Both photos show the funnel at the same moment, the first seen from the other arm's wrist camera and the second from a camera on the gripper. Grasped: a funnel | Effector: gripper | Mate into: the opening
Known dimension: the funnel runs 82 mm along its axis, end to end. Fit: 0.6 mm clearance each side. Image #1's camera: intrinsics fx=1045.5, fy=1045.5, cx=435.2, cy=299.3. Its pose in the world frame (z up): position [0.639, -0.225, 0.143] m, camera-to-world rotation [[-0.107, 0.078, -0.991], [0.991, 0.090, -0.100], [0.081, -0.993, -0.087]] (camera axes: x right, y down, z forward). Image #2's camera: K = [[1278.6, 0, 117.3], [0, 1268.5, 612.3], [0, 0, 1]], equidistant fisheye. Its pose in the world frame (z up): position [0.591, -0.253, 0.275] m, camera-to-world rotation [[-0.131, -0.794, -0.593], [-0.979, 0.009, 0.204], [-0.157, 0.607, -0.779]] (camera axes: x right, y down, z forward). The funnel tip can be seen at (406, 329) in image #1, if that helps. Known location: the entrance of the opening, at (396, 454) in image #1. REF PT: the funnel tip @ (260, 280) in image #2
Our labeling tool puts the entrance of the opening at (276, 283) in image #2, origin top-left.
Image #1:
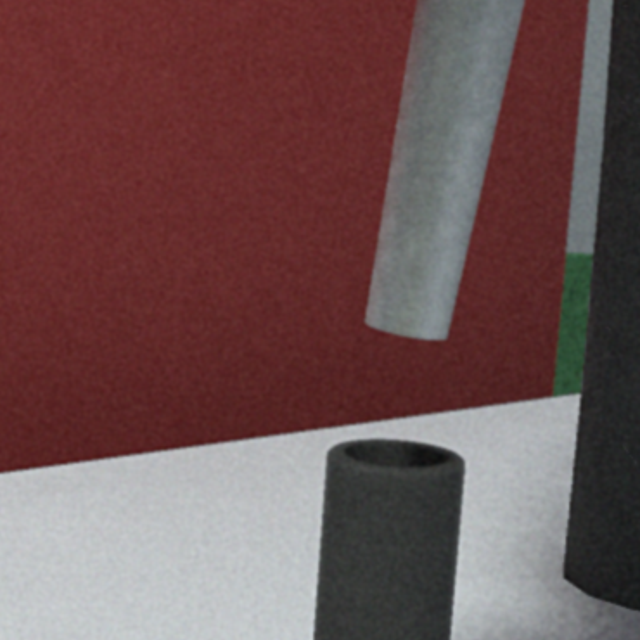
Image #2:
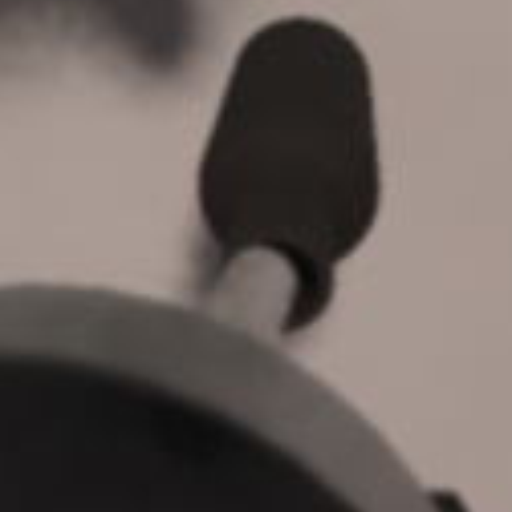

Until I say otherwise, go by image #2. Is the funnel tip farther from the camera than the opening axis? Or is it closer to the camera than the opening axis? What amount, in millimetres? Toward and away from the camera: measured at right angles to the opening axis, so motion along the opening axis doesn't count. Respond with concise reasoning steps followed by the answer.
Image #2: leading end at (260, 280), opening at (276, 283)
Image #1: leading end at (406, 329), opening at (396, 454)
Let g be the gap along the axis, d the offset away from image #2's camera, and s the offset to the right in image #2
s ≈ -2.1 mm
In image #2 it looks 0.0 mm out along the axis: 0.39 g + 0.92 d + 0.01 s = 0.0
In image #1 it looks 12.9 mm out along the axis: 0.97 g + 0.22 d + 0.08 s = 12.9
Solving: g = 14.9 mm, d = -6.3 mm
Answer: 6.3 mm closer
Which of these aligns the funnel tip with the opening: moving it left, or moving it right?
right
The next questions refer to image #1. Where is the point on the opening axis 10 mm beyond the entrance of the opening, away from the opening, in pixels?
(403, 365)
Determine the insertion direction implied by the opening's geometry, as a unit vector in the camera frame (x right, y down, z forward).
[-0.08, 0.99, 0.09]
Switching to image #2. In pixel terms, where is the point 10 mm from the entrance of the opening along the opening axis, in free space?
(272, 313)
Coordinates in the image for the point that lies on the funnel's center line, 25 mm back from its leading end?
(218, 368)
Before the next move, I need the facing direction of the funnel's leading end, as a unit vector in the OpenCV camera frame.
[0.27, -0.59, 0.76]
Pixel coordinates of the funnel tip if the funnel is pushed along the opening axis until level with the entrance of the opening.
(267, 238)
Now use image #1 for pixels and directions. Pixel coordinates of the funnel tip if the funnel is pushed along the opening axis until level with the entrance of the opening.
(395, 468)
